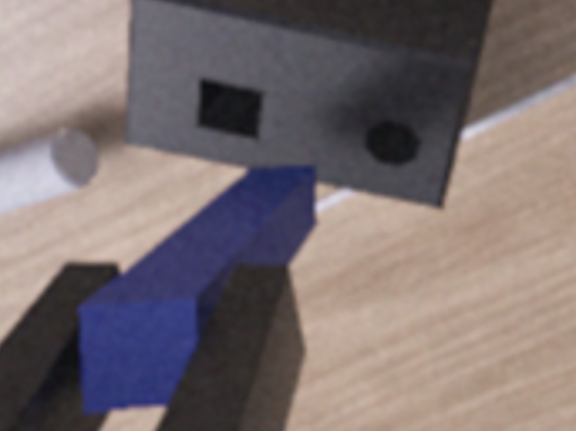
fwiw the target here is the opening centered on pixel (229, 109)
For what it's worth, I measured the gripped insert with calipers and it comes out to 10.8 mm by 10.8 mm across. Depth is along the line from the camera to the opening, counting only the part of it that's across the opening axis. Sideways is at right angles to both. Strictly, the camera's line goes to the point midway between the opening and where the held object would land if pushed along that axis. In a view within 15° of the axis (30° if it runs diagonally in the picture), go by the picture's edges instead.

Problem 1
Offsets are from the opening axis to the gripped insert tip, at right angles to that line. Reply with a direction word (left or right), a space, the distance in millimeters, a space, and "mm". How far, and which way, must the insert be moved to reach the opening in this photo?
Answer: left 15 mm

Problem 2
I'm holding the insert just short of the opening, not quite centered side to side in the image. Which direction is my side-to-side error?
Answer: Rightward.

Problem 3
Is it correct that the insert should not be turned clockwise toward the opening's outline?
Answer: No

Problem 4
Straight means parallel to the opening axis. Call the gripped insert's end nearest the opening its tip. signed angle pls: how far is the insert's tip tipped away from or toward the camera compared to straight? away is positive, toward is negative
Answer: +27°

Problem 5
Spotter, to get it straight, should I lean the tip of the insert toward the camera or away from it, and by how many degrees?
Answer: Toward the camera, 27°

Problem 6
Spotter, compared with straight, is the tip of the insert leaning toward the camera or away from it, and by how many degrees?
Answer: Away from the camera, 27°

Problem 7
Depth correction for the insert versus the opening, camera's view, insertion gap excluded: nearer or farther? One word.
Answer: nearer
